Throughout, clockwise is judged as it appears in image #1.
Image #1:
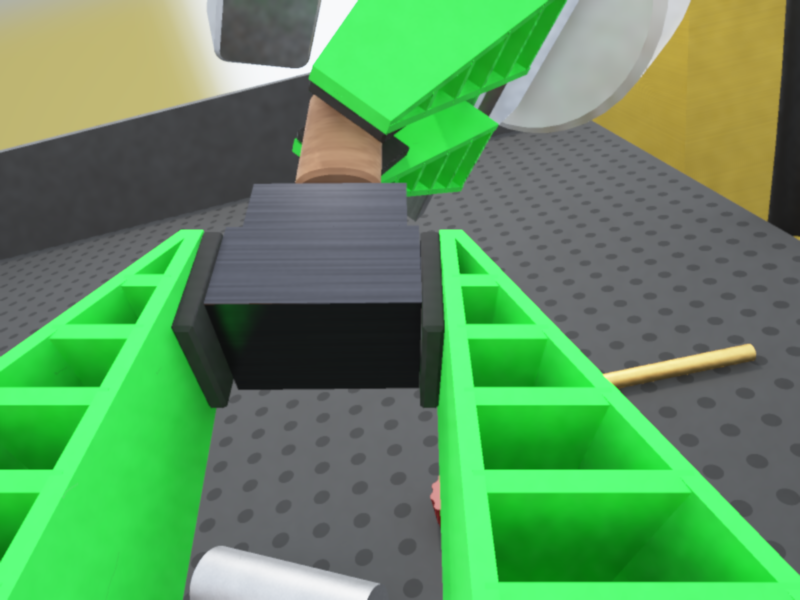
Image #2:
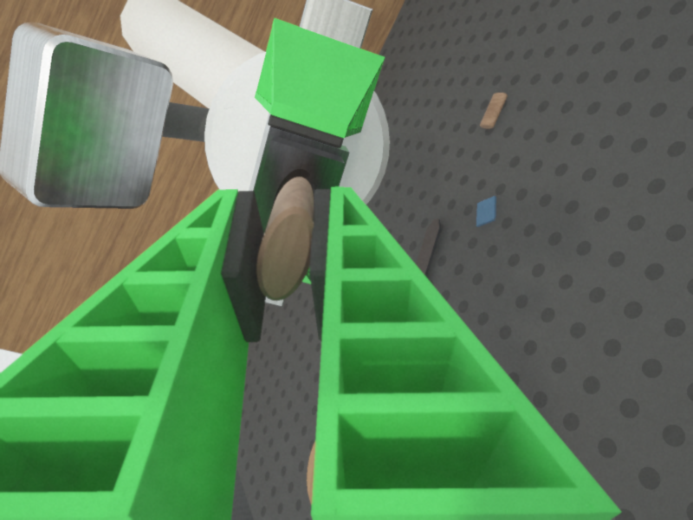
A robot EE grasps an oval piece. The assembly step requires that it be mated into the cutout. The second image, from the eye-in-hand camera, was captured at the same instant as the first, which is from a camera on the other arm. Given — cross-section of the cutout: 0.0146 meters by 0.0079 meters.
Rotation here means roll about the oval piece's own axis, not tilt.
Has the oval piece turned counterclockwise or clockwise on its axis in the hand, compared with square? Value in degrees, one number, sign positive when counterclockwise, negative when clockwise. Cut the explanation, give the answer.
19
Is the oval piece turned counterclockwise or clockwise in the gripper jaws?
counterclockwise
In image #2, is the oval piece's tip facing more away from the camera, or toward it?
away
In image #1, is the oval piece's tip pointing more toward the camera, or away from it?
toward
